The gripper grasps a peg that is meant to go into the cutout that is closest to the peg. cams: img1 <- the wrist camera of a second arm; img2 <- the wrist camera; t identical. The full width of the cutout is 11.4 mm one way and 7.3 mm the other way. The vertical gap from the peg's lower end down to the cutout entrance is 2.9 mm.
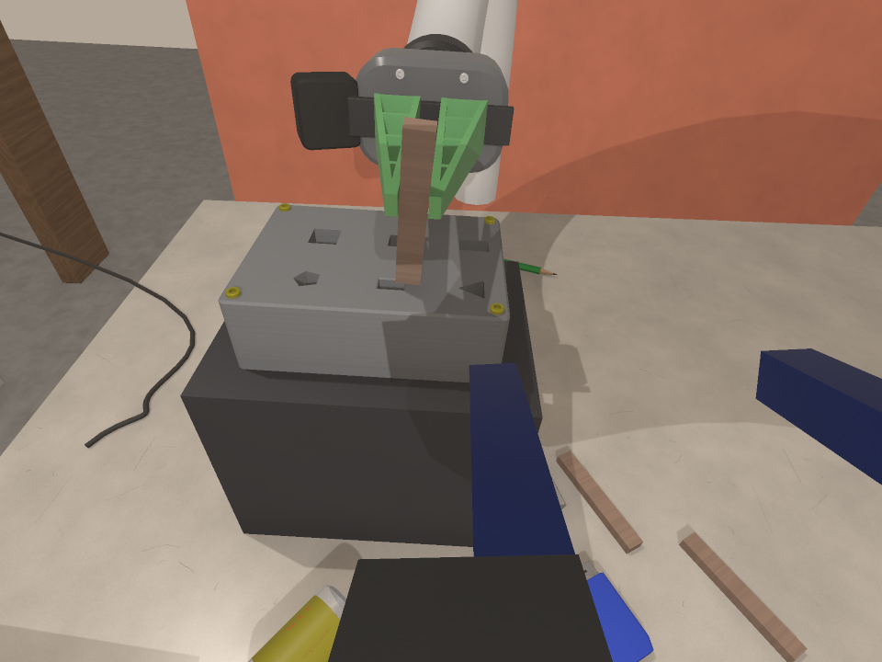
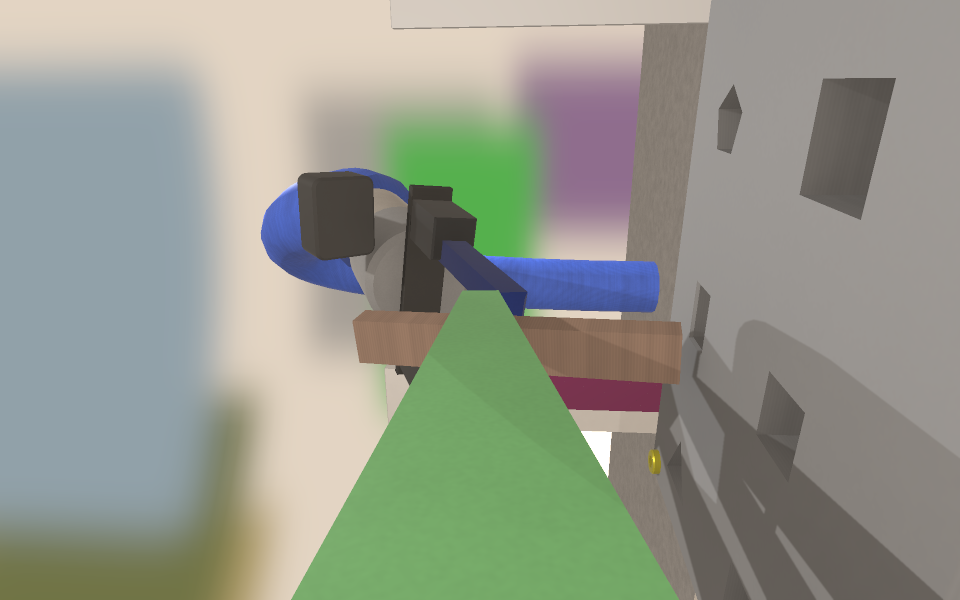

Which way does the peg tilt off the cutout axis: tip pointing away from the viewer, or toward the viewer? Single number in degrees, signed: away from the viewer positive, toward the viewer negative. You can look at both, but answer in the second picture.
-12

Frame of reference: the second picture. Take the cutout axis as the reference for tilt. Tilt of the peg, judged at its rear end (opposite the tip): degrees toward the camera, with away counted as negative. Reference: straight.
-12°

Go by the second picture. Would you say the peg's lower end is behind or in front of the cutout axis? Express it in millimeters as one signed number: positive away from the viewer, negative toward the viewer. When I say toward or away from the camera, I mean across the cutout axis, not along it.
2.4

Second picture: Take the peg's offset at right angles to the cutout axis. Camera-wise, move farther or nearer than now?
Nearer
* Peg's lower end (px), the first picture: (408, 278)
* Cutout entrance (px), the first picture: (391, 283)
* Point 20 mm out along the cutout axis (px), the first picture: (390, 243)
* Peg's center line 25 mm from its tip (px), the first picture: (411, 234)
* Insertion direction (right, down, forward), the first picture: [-0.05, 0.75, 0.66]
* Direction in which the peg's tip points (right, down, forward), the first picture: [-0.11, 0.60, 0.79]
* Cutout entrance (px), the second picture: (699, 318)
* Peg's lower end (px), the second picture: (680, 352)
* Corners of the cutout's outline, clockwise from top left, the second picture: (697, 284), (709, 297), (700, 352), (690, 336)
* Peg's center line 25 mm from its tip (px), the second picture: (555, 346)
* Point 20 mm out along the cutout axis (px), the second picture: (595, 316)
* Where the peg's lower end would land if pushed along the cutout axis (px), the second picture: (695, 353)
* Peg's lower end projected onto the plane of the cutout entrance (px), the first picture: (408, 283)
